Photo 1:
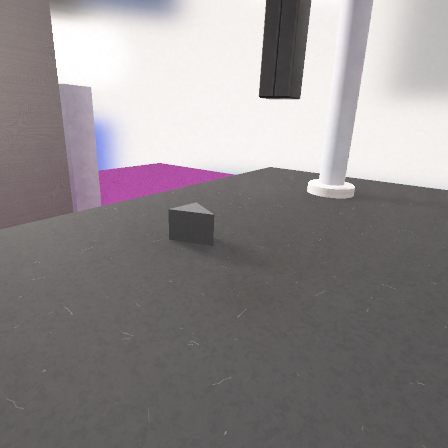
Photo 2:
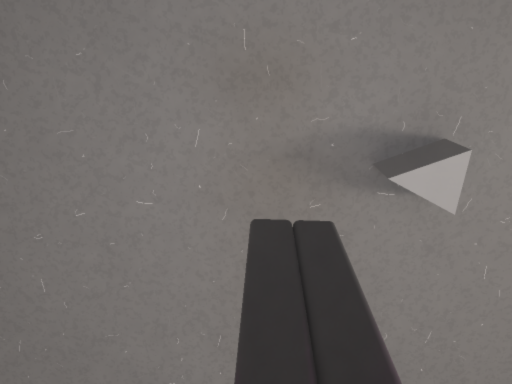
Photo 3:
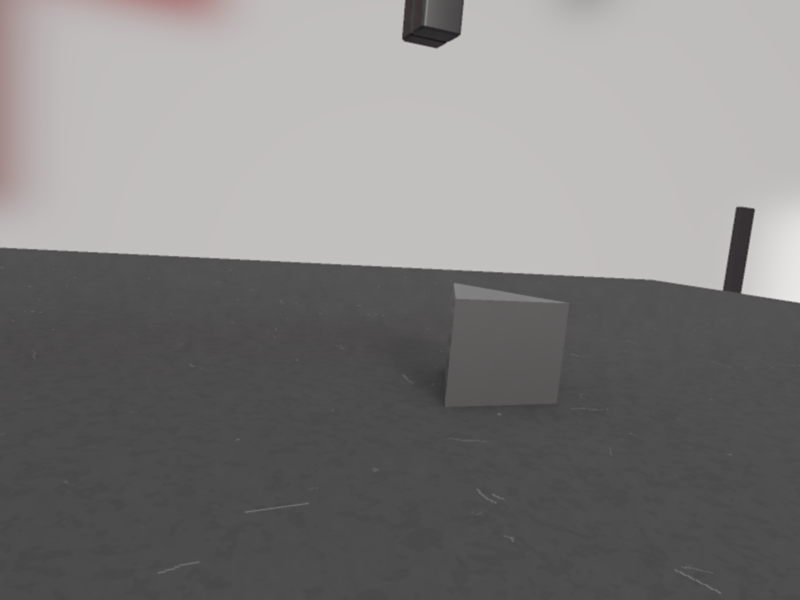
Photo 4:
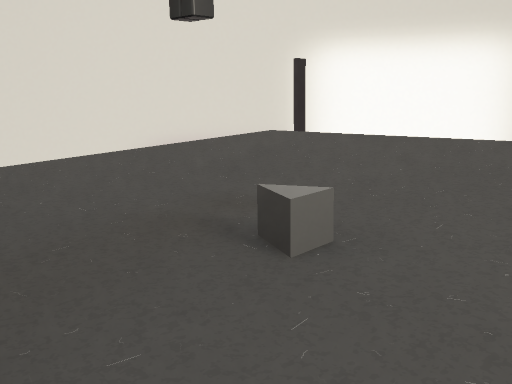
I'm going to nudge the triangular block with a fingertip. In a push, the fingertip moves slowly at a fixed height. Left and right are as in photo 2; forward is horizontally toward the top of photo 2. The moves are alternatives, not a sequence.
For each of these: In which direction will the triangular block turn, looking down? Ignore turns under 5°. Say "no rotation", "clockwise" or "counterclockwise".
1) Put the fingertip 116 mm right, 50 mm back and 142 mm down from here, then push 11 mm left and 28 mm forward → counterclockwise
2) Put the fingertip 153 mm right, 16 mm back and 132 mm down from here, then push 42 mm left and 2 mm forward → no rotation
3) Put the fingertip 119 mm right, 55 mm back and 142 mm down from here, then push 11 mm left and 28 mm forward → counterclockwise
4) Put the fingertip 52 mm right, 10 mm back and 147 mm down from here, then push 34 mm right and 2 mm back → no rotation
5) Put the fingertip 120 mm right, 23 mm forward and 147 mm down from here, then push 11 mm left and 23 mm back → clockwise
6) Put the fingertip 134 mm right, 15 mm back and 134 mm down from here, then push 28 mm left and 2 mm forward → no rotation
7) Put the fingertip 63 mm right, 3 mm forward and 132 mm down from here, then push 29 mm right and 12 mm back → counterclockwise
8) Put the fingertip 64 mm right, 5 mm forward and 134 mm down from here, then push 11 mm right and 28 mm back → counterclockwise
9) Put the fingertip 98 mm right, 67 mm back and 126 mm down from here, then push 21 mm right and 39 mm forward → counterclockwise
